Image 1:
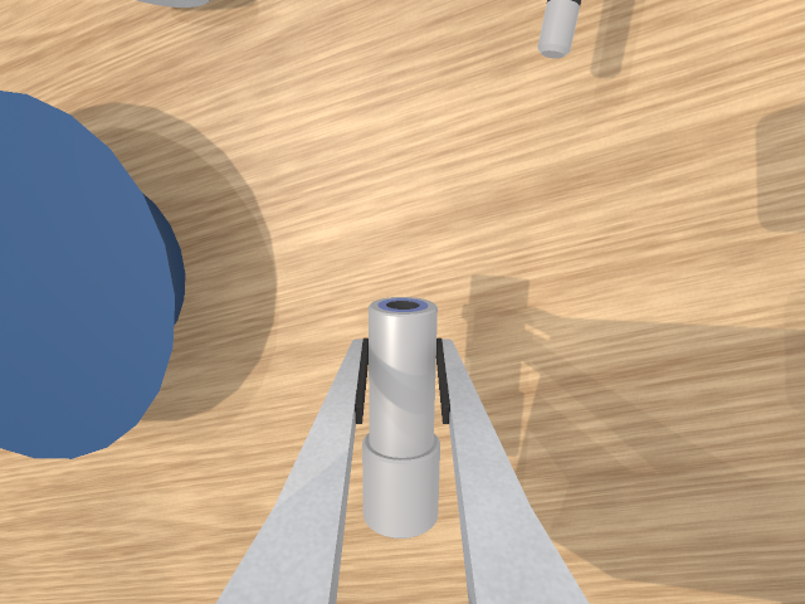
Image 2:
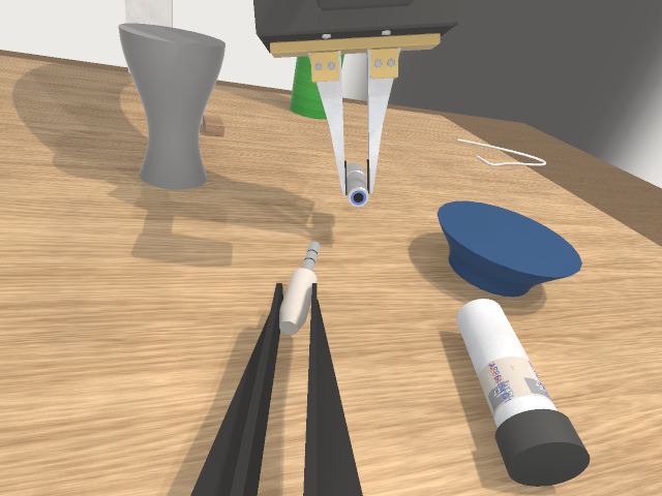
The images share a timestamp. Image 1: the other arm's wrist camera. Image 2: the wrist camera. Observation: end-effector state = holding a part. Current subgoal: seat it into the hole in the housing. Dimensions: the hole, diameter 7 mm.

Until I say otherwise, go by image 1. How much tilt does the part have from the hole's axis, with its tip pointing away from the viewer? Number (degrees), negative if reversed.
-8
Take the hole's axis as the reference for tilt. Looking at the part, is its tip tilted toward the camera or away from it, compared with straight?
toward
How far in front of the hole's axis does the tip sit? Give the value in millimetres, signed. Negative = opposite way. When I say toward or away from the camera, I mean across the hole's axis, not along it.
-12
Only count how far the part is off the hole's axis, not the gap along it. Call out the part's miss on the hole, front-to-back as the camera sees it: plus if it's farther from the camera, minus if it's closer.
+12 mm
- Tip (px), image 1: [552, 54]
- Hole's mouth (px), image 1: [402, 305]
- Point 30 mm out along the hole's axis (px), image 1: [404, 153]
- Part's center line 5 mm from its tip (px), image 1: [558, 27]
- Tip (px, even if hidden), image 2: [315, 245]
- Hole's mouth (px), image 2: [358, 197]
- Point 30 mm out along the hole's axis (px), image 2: [362, 216]
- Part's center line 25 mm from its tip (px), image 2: [306, 272]
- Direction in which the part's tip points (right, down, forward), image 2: [0.17, -0.57, 0.80]
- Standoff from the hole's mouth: 49 mm
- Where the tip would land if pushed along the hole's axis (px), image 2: [316, 210]
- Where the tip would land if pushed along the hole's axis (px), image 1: [533, 296]
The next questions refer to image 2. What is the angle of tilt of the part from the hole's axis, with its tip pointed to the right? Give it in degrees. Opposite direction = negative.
+10
